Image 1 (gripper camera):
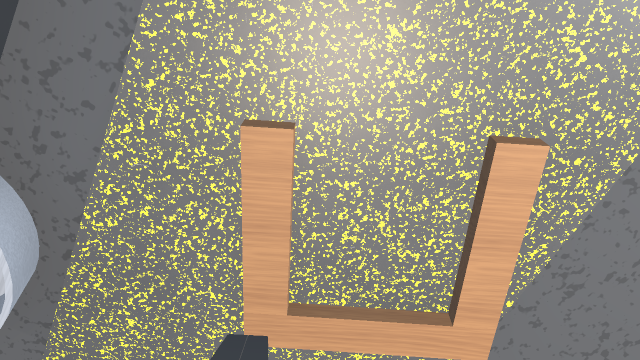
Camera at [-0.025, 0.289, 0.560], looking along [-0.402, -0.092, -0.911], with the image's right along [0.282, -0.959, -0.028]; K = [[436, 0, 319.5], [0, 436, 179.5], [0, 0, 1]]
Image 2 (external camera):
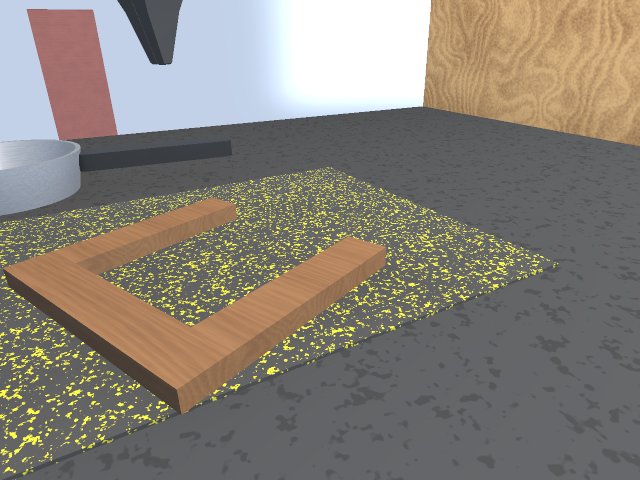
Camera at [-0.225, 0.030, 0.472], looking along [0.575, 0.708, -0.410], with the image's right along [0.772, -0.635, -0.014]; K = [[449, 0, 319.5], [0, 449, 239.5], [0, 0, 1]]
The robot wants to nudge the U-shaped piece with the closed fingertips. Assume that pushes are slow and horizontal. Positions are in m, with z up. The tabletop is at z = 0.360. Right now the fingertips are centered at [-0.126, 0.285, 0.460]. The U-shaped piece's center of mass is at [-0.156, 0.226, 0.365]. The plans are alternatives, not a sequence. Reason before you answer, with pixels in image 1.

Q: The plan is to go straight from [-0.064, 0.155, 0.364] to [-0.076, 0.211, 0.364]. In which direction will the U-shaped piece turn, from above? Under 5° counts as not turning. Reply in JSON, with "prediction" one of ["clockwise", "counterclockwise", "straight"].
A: Center of mass: [374, 273]
Path: [581, 156] to [460, 148]
Looking along the push, its line passes 0.074 m right of the center of mass.
Pushing on the right turns it counterclockwise.
Answer: {"prediction": "counterclockwise"}

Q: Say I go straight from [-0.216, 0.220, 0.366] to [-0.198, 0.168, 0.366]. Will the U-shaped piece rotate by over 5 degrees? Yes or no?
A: Center of mass: [374, 273]
Path: [350, 356] to [443, 354]
Looking along the push, its line passes 0.059 m right of the center of mass.
The fingertip meets that side 83° from head-on, so it slides along it, and the force ends up near the center of mass.
Answer: No
